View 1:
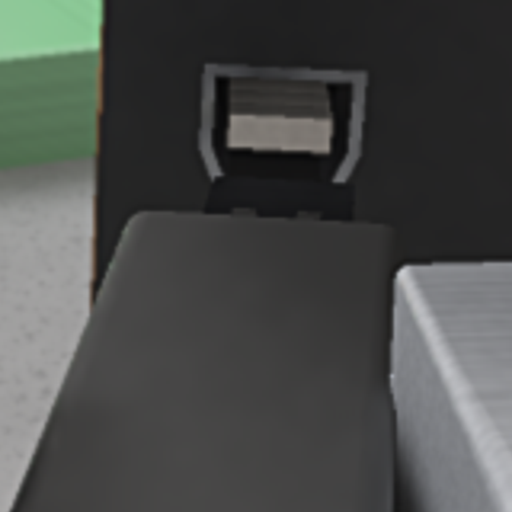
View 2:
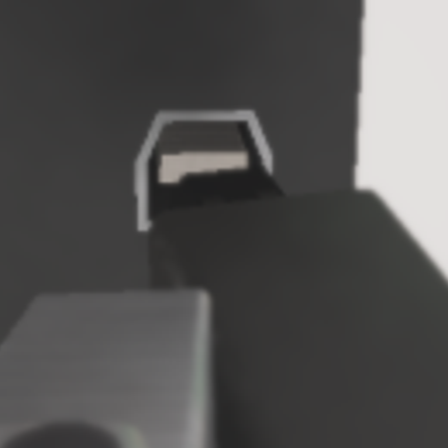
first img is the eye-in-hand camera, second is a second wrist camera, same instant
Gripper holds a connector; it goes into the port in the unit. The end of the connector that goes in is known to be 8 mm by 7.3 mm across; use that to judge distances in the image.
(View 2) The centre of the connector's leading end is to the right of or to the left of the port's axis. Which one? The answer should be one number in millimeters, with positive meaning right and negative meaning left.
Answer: 0
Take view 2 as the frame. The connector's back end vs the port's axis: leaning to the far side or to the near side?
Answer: Far side
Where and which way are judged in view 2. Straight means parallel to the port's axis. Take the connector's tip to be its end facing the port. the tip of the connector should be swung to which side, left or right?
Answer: right
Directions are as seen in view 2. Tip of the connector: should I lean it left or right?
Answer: Right.
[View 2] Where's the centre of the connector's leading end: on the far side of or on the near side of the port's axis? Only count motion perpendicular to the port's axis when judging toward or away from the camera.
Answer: Near side
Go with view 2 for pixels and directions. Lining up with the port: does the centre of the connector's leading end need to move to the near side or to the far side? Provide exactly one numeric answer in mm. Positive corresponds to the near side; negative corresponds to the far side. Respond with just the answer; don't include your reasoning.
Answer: -1
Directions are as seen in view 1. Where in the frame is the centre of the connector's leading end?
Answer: (283, 236)
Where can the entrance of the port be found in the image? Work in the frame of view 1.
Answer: (280, 137)
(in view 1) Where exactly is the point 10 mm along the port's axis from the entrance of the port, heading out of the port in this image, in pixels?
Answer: (285, 199)
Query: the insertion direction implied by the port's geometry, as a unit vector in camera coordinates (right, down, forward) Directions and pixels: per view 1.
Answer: [0.09, -0.35, 0.93]
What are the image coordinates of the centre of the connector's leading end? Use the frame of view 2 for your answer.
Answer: (223, 218)
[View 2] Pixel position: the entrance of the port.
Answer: (204, 171)
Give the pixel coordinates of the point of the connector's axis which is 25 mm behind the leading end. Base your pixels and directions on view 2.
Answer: (326, 398)
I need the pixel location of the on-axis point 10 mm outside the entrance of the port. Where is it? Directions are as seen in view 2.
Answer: (218, 224)
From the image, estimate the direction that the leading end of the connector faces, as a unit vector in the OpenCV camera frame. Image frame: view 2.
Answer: [-0.24, -0.35, 0.90]
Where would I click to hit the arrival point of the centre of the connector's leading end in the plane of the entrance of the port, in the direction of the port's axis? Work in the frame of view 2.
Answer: (206, 153)
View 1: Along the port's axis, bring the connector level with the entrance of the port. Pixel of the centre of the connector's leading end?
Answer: (277, 158)
